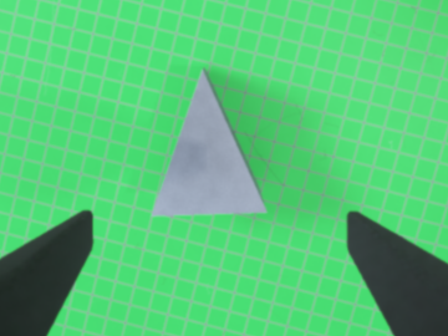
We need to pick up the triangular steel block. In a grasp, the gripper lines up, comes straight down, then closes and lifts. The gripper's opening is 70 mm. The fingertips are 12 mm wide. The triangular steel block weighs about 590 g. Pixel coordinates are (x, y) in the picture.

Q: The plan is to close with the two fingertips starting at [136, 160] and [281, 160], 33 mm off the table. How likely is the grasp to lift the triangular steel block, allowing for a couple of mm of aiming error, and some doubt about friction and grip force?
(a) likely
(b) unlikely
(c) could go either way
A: a
